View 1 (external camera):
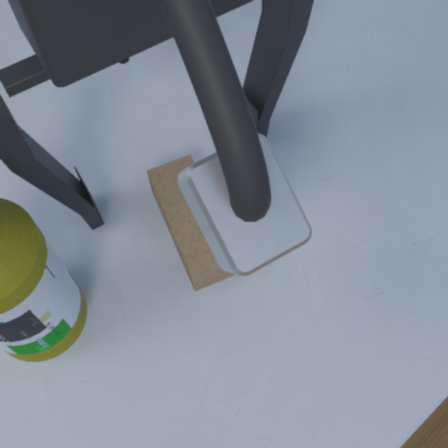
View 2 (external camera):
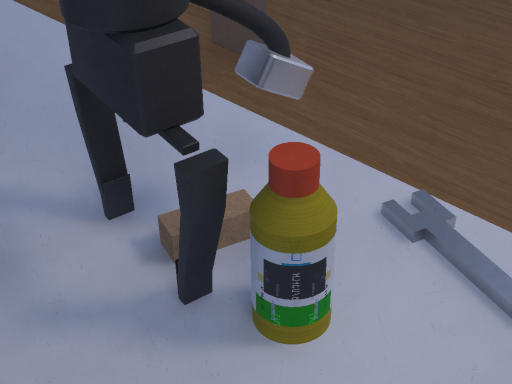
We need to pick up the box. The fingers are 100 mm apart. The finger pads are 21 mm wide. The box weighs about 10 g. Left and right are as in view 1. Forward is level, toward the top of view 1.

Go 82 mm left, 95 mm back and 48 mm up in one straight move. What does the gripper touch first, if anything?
The bottle
